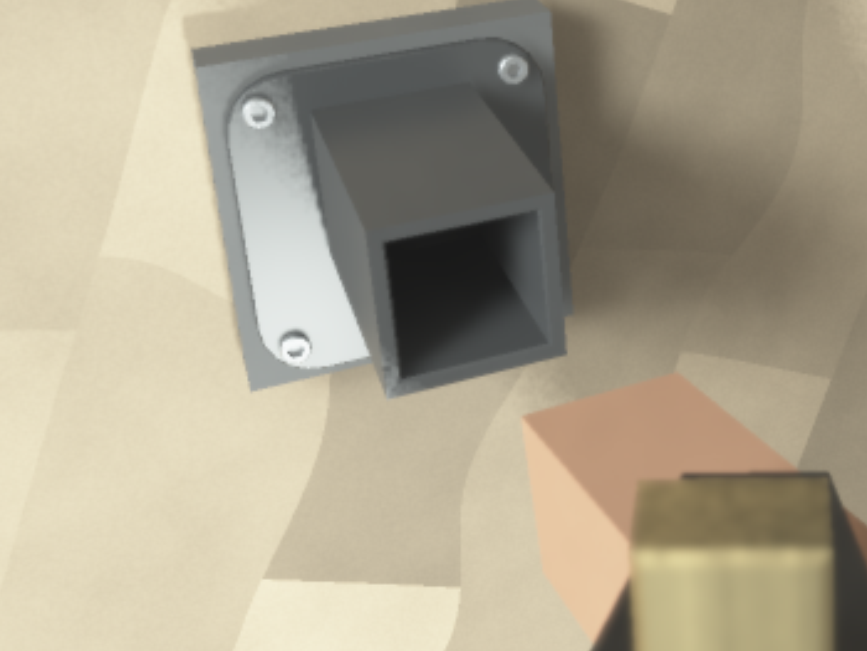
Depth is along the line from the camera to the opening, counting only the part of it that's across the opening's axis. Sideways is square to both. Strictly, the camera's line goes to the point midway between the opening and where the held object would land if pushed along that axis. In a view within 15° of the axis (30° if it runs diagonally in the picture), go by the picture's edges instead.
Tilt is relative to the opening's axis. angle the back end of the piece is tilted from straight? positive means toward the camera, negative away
+9°

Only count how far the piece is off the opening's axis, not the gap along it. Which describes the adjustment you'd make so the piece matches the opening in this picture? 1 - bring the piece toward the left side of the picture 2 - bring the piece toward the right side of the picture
1

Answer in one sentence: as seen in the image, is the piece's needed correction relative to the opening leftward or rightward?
Its needed correction is leftward.

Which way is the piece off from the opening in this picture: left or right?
right

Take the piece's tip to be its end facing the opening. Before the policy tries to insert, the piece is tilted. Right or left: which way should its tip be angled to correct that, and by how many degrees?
Right, 6 degrees

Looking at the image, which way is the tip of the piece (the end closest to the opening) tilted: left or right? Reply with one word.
left
